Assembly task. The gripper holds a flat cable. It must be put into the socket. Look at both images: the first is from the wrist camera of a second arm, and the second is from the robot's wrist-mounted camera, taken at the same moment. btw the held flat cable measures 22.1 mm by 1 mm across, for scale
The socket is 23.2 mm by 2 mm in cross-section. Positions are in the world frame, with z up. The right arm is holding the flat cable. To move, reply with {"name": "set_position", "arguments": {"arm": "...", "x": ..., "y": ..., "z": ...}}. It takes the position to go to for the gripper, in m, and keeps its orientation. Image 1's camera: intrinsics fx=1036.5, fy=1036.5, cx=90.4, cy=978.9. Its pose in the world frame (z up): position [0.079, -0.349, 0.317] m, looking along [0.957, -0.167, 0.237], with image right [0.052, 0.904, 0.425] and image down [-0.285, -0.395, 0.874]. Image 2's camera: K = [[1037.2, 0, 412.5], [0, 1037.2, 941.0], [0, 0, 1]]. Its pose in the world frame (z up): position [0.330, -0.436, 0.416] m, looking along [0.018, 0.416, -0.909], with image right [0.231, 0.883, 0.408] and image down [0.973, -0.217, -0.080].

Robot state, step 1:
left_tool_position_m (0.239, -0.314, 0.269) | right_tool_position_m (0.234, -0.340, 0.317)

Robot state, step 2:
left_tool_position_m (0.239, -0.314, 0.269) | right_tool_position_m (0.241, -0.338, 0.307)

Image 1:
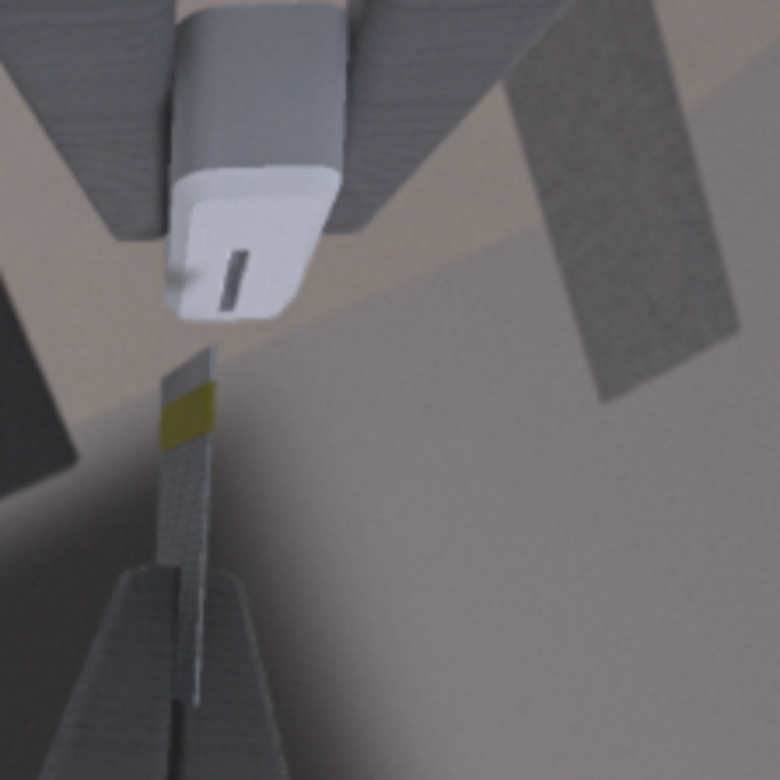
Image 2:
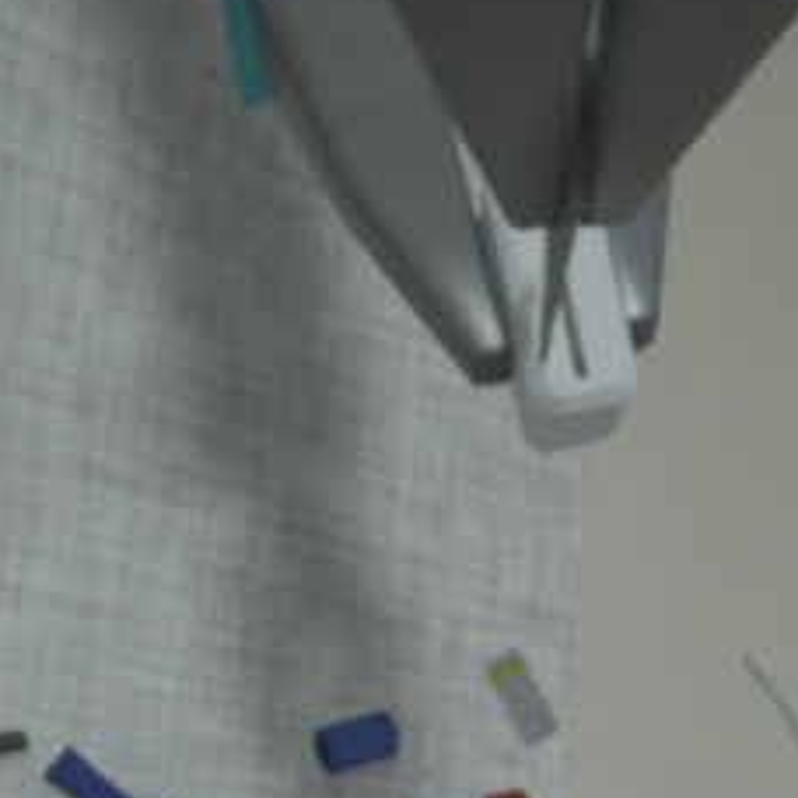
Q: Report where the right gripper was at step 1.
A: (0.234, -0.340, 0.317)

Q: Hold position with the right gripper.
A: {"name": "set_position", "arguments": {"arm": "right", "x": 0.241, "y": -0.338, "z": 0.307}}
